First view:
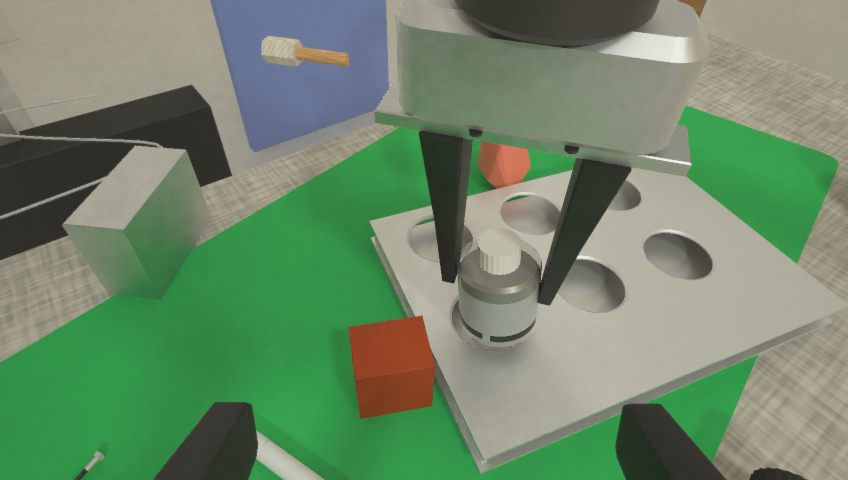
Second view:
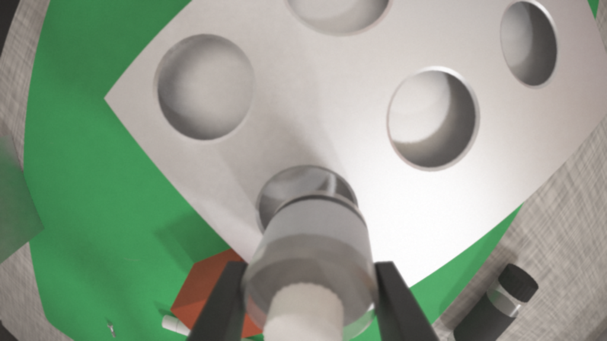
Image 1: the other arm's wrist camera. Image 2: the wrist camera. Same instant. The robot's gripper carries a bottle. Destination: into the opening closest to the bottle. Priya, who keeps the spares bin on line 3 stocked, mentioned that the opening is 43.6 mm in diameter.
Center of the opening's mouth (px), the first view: (489, 316)
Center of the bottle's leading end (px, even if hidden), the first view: (497, 318)
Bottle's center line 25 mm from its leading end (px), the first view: (498, 288)
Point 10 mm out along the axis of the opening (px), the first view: (491, 305)
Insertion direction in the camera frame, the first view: [-0.02, 0.71, 0.70]
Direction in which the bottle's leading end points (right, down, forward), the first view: [0.08, 0.75, 0.66]
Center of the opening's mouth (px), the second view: (306, 214)
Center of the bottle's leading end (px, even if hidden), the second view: (318, 234)
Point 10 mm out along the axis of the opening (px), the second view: (307, 225)
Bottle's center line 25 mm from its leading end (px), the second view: (313, 268)
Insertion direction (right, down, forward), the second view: [0.00, -0.32, 0.95]
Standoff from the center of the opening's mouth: 7.2 mm
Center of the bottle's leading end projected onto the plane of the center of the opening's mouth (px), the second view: (318, 225)
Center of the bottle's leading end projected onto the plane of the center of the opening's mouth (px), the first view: (496, 326)
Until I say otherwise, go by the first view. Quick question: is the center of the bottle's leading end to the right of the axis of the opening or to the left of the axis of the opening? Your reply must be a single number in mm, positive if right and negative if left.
5.0
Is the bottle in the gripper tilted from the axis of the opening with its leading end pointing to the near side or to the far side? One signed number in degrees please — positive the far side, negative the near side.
-1.5
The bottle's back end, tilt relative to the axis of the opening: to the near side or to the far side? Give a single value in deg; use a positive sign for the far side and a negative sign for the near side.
1.5
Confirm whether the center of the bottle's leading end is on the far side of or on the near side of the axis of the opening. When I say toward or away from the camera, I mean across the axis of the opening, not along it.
Near side
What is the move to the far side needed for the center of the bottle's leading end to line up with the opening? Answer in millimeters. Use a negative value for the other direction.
5.9
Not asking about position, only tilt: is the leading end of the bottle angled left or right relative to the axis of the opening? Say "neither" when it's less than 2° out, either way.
Right
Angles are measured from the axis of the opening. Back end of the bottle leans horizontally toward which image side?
Left
